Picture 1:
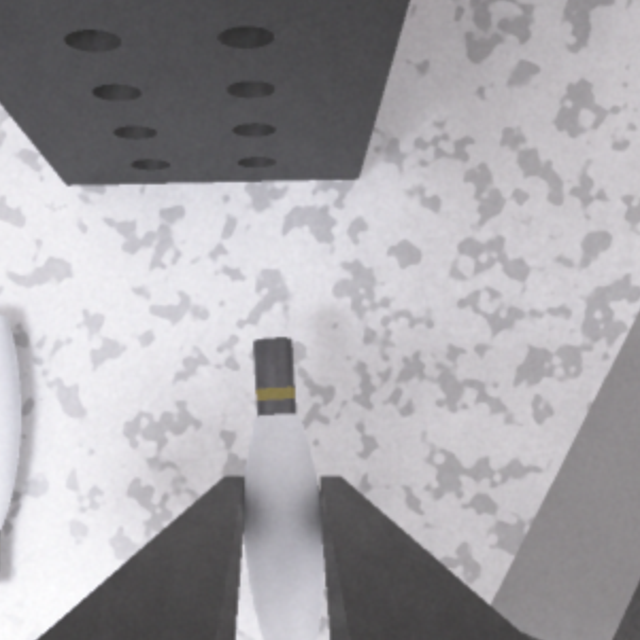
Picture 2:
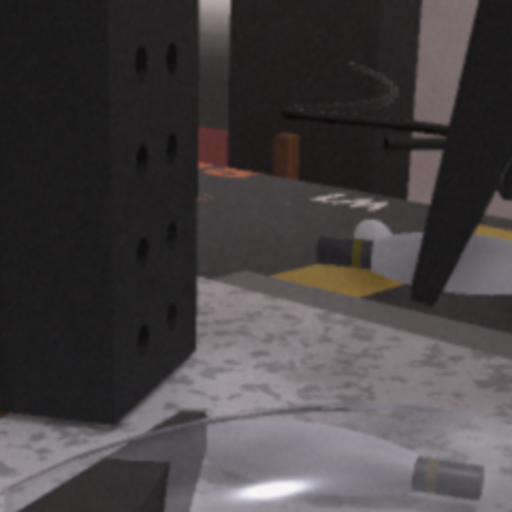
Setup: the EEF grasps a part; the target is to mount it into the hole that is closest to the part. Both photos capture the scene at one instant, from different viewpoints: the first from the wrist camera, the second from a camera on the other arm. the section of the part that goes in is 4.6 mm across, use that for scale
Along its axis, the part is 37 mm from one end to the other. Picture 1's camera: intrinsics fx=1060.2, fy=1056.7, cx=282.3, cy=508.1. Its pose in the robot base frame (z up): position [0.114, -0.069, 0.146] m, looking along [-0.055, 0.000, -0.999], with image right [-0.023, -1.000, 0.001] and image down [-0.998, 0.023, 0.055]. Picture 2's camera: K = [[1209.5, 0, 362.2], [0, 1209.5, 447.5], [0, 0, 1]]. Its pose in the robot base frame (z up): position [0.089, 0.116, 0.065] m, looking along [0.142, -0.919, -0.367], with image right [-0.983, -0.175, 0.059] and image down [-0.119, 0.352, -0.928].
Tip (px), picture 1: (272, 339)
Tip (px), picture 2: (319, 249)
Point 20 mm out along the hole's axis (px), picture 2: (295, 247)
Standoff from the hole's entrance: 23.5 mm

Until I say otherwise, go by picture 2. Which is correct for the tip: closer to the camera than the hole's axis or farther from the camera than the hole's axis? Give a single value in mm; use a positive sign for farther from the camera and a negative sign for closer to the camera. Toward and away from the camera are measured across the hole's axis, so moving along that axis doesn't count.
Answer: 1.5
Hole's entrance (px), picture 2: (171, 235)
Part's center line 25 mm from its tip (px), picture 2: (478, 264)
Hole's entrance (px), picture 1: (254, 130)
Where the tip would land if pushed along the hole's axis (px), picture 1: (267, 130)
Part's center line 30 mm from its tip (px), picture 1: (287, 599)

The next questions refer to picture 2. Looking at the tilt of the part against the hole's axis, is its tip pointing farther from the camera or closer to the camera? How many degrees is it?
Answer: Closer, 2°
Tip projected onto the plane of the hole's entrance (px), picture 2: (174, 235)

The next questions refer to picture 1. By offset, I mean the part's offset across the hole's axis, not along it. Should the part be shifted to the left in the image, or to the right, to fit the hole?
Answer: It should be shifted to the left.

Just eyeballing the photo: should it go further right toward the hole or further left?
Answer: It should go further left.

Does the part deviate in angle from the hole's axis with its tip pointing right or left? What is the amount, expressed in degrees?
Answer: Left, 2°

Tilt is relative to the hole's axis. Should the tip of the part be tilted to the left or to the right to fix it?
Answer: The tip should be tilted to the right.
